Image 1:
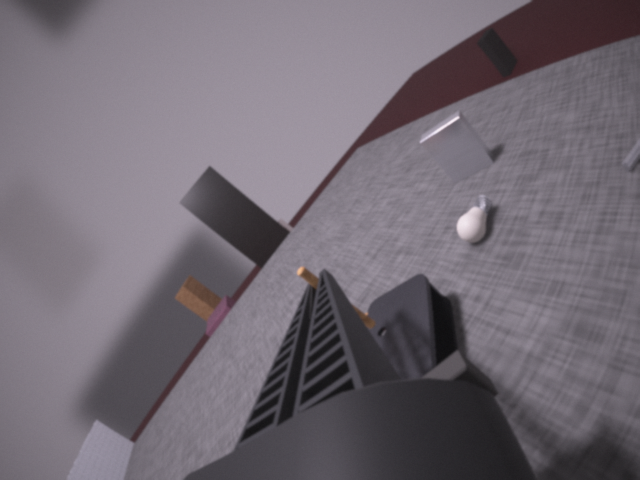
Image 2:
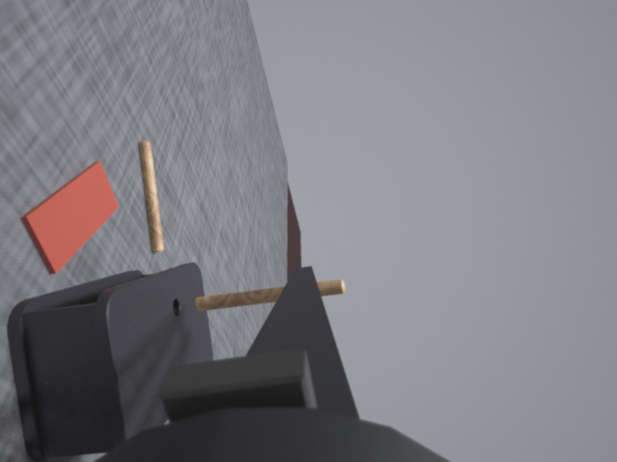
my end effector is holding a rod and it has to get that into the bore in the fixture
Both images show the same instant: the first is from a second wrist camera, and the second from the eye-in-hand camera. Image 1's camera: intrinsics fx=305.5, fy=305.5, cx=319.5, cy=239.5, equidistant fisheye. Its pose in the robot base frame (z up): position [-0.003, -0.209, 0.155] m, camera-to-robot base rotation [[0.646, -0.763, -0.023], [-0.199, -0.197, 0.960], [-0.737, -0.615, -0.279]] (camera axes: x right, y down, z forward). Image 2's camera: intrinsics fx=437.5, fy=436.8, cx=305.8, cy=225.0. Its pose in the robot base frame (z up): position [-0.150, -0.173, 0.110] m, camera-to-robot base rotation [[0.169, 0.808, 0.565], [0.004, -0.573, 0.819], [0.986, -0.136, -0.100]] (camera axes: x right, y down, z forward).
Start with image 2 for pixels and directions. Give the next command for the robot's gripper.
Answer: It's lined up and straight, so push it straight in.
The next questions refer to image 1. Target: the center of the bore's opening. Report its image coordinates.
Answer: [381, 331]
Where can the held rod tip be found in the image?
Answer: [372, 325]
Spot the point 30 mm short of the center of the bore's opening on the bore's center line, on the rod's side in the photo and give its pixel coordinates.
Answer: [350, 308]
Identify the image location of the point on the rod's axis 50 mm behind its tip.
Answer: [315, 282]
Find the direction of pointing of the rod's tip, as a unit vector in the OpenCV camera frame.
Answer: [0.74, 0.62, 0.28]
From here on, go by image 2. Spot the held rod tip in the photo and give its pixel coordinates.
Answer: [196, 304]
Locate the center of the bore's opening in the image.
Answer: [176, 307]
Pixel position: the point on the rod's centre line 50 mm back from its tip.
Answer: [314, 290]
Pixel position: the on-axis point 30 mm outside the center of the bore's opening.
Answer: [246, 298]
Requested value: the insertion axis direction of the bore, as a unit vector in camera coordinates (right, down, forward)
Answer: [-0.99, 0.14, 0.10]
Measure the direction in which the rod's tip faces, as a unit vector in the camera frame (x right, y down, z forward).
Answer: [-0.99, 0.14, 0.10]
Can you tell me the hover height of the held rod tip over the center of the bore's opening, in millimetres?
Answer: 8.6 mm
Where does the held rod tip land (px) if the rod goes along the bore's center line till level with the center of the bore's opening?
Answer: [176, 307]
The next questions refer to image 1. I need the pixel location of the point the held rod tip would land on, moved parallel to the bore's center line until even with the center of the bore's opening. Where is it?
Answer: [381, 331]
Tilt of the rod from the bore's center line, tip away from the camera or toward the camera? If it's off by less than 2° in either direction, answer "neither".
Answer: neither
